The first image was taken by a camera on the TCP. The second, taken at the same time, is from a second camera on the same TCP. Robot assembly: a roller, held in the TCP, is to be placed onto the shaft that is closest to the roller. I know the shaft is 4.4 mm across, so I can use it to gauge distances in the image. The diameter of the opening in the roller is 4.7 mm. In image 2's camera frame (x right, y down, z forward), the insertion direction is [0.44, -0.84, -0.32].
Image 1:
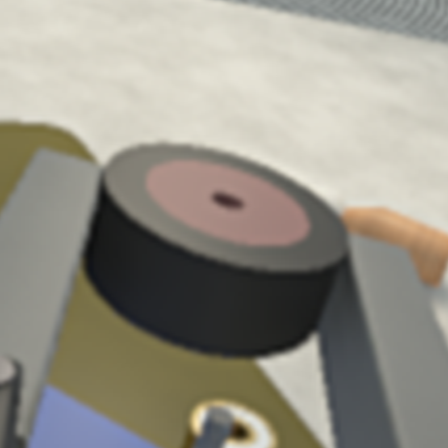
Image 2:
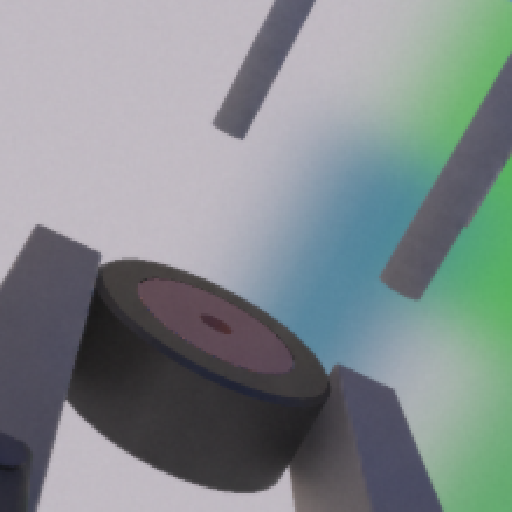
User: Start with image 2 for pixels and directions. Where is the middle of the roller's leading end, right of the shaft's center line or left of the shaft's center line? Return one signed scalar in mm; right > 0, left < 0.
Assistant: 10.1
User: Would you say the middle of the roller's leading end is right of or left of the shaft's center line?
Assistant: Right
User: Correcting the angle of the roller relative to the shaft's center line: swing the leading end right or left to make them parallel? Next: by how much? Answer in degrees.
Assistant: 0 degrees
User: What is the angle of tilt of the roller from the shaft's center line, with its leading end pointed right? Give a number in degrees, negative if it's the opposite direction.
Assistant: 0
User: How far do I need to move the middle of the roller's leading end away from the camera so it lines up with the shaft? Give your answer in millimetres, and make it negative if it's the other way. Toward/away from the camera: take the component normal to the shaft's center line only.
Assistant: 2.7
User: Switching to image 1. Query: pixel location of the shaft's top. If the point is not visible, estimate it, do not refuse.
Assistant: [220, 414]
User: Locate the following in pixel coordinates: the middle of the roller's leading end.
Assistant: [199, 288]
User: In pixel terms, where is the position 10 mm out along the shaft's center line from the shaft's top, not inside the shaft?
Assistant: [239, 360]
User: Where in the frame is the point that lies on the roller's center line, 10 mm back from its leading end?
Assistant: [219, 226]
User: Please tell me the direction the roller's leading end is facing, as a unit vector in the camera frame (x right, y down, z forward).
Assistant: [-0.27, 0.87, 0.41]
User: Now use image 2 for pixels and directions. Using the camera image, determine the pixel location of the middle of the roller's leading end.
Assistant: [216, 324]
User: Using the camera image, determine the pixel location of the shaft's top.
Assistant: [228, 131]
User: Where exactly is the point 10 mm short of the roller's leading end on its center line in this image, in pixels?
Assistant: [182, 387]
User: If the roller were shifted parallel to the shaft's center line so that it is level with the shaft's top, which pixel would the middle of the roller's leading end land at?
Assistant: [298, 172]
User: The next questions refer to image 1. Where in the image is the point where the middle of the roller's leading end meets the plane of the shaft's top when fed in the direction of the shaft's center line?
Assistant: [157, 416]
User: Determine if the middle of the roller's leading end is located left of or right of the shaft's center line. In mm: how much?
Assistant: Left, 8.7 mm
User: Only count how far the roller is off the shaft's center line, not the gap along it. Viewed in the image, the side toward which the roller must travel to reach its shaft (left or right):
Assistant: Right
